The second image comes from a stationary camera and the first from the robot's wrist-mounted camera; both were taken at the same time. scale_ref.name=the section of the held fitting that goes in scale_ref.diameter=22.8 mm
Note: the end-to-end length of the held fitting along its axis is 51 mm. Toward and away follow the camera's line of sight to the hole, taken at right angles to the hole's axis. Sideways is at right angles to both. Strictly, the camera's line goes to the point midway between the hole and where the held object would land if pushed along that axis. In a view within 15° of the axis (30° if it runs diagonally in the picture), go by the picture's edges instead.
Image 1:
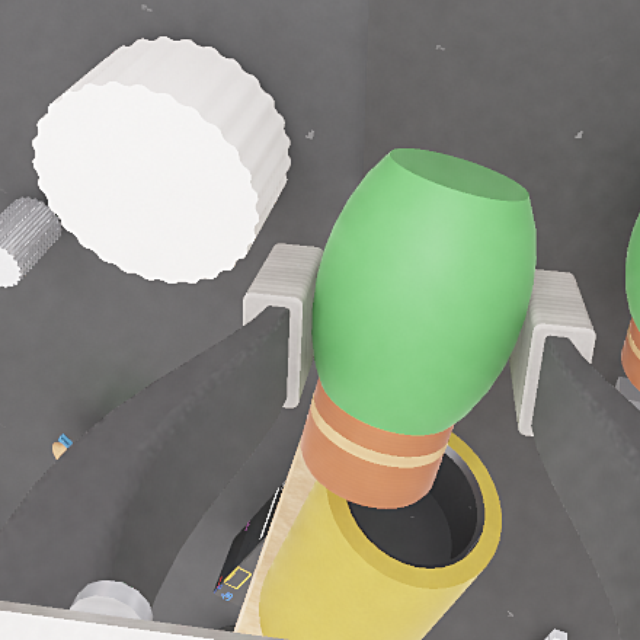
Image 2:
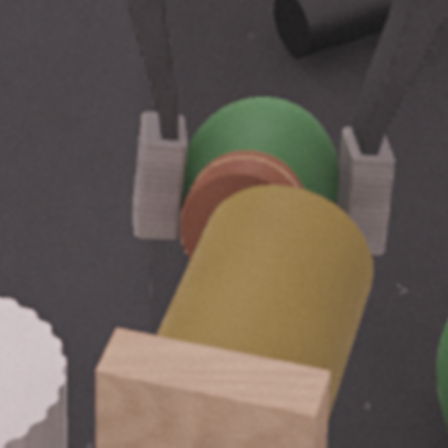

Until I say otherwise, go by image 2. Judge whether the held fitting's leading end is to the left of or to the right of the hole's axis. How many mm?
Left, 10.1 mm
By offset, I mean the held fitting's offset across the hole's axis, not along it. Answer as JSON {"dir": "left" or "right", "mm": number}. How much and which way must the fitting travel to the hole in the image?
{"dir": "right", "mm": 10.1}
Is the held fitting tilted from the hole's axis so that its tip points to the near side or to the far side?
Near side
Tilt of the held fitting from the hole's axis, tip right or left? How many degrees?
Right, 1°
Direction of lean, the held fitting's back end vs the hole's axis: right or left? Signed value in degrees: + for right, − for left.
-1
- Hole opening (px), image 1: [415, 493]
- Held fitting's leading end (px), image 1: [366, 461]
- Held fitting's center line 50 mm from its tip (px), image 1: [456, 180]
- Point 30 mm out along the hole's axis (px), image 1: [488, 386]
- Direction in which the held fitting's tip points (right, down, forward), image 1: [-0.27, 0.92, 0.28]
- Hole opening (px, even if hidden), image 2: [288, 257]
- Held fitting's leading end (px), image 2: [239, 230]
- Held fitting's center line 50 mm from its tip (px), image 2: [269, 156]
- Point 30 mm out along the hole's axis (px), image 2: [324, 163]
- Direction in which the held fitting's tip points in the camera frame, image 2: [-0.12, 0.12, -0.99]
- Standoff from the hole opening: 4.0 mm
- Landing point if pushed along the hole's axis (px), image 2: [234, 243]
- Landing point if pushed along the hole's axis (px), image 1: [358, 474]
